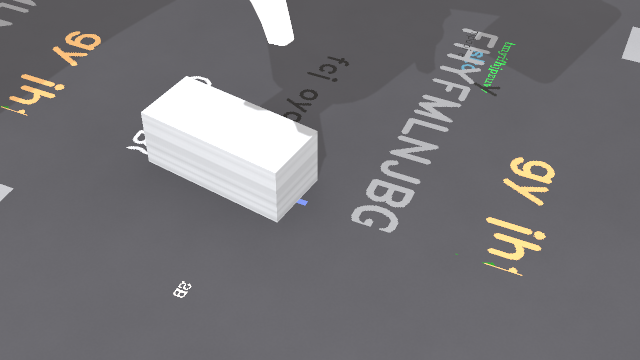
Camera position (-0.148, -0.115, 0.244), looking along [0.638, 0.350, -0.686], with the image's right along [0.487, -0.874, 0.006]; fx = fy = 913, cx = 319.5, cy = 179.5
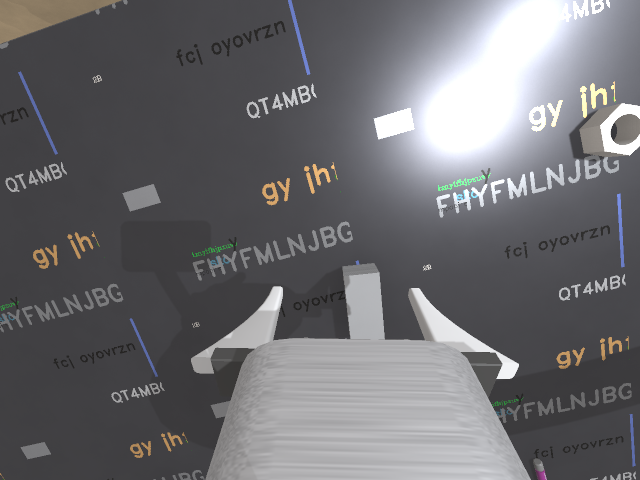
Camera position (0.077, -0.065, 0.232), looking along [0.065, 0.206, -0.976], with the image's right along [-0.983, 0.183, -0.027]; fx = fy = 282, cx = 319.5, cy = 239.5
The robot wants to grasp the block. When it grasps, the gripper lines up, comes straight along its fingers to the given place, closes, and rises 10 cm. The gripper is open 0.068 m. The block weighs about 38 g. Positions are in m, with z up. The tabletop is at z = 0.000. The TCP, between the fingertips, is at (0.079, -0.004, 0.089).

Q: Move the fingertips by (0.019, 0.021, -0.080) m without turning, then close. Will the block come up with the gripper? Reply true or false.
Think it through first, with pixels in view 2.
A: Open fingertips: (281, 280) and (362, 281)
Their height above the table: 0.009 m
Way in: a finger hits the block at (368, 296).
Answer: false
